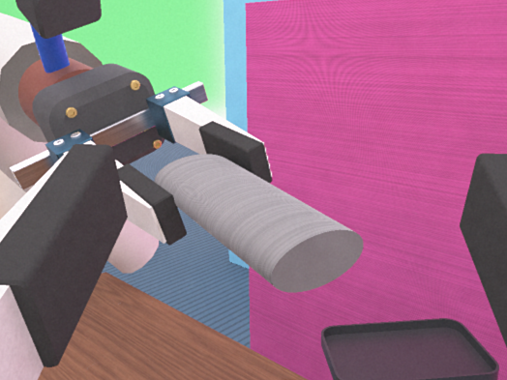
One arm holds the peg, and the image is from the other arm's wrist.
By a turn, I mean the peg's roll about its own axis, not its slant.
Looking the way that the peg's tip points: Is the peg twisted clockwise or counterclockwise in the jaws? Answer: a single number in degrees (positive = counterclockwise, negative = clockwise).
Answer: 20
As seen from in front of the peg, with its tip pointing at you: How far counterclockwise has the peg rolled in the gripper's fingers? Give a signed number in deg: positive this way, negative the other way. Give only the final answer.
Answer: -20
